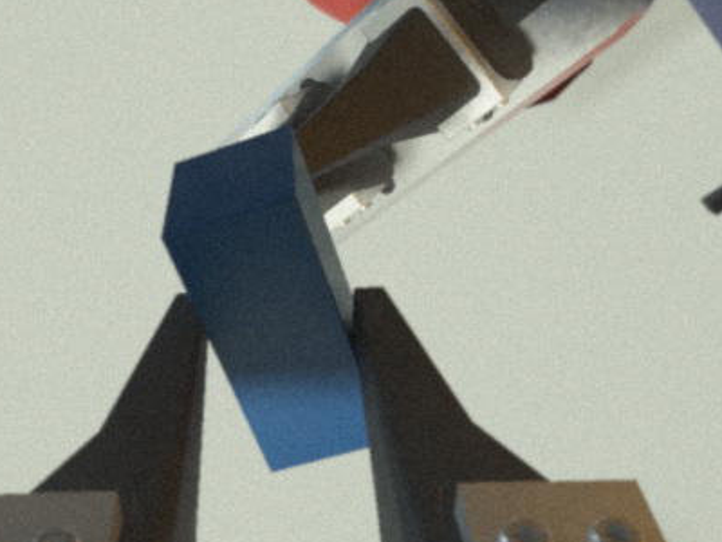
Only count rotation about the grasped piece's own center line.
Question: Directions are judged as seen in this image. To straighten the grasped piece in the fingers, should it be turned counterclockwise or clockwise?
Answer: Clockwise
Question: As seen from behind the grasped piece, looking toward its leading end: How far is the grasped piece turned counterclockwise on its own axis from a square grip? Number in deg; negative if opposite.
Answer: 17
